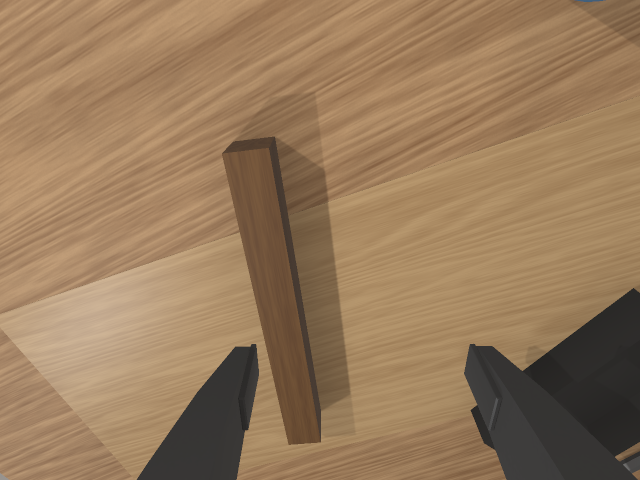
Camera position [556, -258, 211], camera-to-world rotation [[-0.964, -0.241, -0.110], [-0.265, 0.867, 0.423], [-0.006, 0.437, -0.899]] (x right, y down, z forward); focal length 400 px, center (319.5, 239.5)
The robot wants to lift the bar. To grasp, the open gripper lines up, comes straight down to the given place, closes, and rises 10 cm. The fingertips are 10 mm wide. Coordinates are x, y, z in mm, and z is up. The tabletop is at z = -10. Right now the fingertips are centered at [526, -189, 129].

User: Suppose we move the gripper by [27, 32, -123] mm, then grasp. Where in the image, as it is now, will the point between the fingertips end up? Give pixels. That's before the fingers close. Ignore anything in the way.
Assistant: [280, 238]

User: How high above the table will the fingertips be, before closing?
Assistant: 16 mm

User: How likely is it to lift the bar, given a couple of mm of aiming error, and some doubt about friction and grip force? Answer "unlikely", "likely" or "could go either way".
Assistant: likely
